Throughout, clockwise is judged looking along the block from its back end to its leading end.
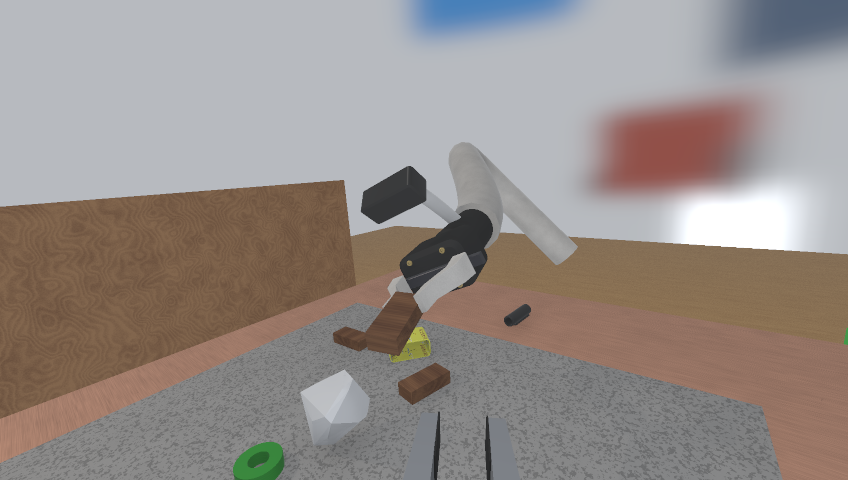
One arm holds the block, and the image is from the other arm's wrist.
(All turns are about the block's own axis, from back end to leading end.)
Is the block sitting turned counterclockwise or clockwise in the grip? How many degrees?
counterclockwise, 26°
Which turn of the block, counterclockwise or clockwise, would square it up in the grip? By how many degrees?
clockwise, 26°
